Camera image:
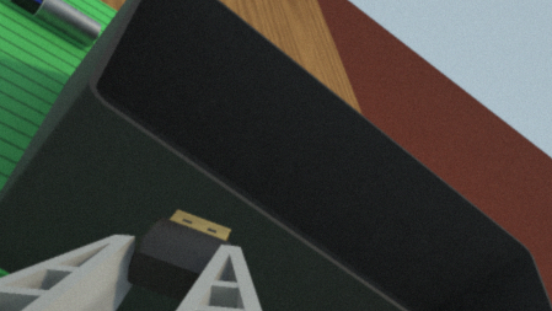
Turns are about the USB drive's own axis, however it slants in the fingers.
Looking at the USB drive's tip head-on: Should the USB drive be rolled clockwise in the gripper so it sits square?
Yes
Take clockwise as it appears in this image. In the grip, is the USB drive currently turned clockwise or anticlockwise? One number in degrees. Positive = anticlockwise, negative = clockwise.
-16
